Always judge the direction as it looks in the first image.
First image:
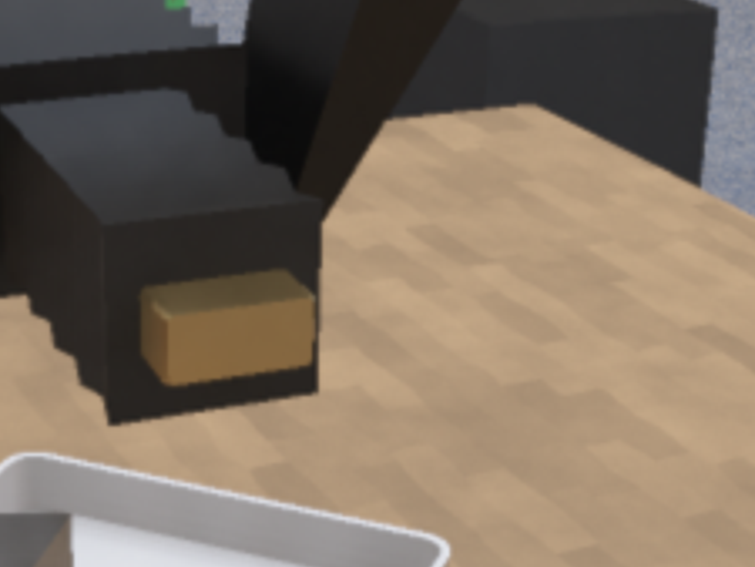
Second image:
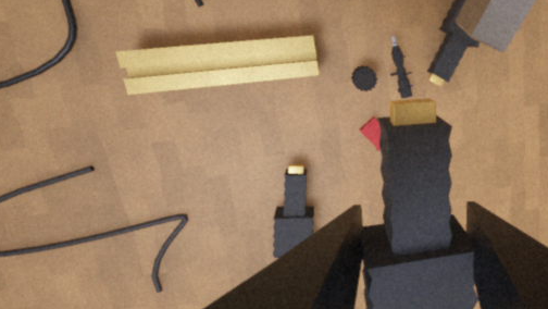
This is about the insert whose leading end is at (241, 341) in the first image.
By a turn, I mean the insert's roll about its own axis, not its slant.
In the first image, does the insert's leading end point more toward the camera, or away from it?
Toward

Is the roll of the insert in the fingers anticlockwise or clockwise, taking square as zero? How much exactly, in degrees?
Anticlockwise, 12.6 deg

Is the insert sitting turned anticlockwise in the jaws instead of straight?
Yes
